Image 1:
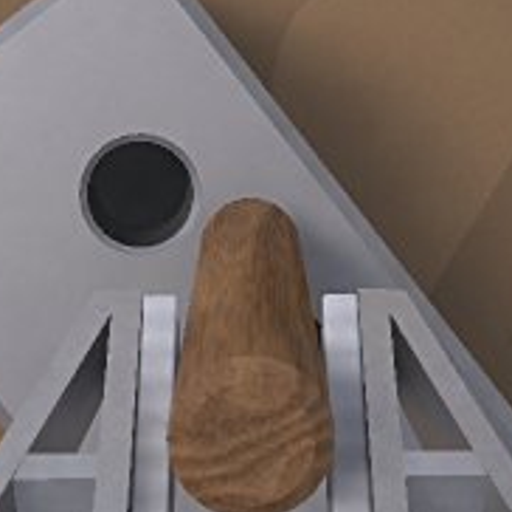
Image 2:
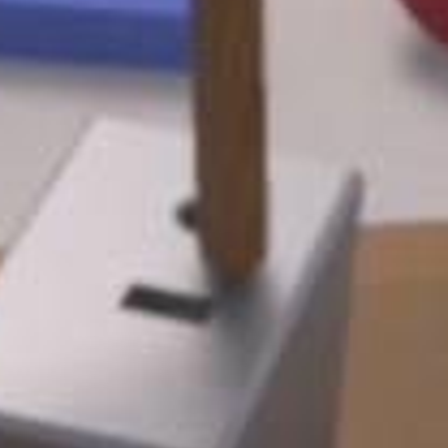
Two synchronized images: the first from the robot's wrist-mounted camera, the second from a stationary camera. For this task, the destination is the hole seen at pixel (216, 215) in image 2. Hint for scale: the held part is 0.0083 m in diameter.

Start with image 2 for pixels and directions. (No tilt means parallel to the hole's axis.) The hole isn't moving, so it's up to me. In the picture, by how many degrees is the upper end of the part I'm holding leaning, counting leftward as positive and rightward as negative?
5°

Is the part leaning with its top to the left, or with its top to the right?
Top to the left

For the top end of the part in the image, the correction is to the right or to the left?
right

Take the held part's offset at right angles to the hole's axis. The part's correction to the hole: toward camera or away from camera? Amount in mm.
Away from camera, 10 mm.

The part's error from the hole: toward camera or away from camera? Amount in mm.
Toward camera, 10 mm.

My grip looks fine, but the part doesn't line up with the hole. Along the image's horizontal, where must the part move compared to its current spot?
To the left of it.

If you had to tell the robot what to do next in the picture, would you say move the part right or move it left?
I'd say move it left.
